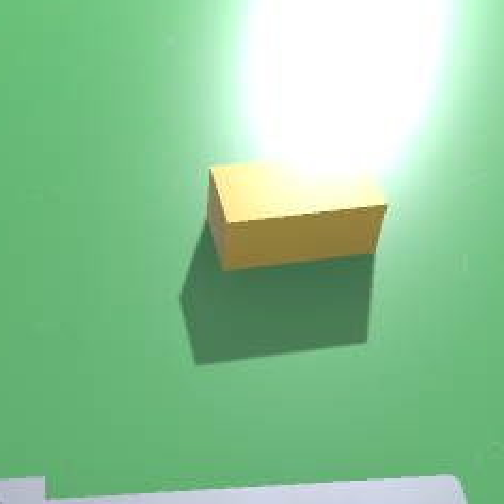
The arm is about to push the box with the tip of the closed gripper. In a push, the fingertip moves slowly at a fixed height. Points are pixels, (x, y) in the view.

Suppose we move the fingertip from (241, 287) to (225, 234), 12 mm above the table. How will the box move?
It slides, and turns clockwise by about 20° (seen from above).
